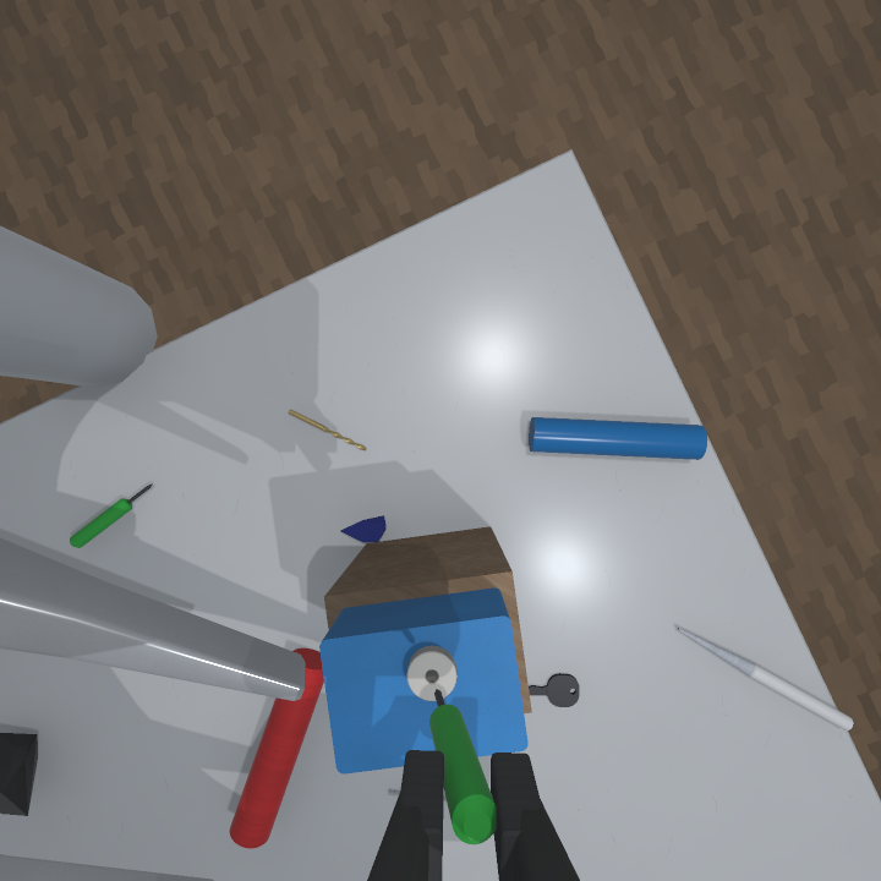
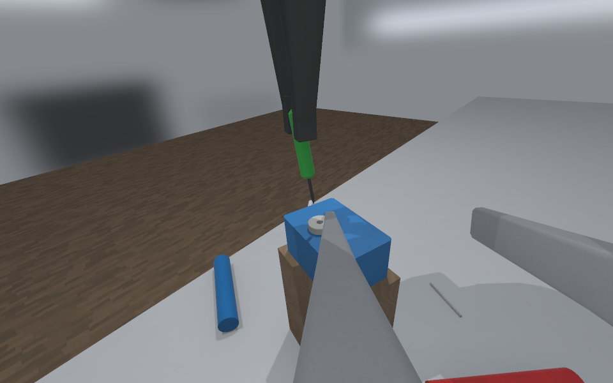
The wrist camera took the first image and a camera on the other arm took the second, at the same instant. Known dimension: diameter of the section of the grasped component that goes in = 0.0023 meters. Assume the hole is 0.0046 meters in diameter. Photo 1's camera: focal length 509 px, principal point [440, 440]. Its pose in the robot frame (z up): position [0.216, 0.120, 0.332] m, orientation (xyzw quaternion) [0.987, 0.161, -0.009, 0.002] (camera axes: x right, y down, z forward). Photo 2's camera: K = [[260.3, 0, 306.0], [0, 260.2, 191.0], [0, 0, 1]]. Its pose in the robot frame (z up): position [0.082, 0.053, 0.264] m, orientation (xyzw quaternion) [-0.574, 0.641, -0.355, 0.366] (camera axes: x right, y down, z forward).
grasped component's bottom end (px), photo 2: [313, 203]
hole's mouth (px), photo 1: [431, 676]
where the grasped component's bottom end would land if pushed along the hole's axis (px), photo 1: [437, 668]
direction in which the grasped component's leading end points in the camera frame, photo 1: [-0.13, 0.07, 0.99]
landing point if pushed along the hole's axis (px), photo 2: [314, 221]
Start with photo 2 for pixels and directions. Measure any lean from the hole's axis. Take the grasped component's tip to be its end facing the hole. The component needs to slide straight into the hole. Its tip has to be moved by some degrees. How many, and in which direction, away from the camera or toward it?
6 degrees, away from the camera.
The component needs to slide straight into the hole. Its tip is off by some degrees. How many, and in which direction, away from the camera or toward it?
6 degrees, toward the camera.
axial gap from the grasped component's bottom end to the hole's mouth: 15.1 mm
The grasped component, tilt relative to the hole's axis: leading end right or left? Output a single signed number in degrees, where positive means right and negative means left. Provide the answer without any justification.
7
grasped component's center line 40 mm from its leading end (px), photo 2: [302, 148]
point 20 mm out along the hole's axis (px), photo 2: [318, 198]
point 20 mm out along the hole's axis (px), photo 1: [429, 706]
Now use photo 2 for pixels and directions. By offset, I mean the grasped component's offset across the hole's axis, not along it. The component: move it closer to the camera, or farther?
Closer
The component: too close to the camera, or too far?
Too far
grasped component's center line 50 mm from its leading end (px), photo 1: [463, 780]
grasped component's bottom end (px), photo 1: [436, 689]
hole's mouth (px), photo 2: [319, 221]
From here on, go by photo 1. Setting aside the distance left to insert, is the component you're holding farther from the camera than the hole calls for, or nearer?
Nearer
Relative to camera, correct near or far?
Far
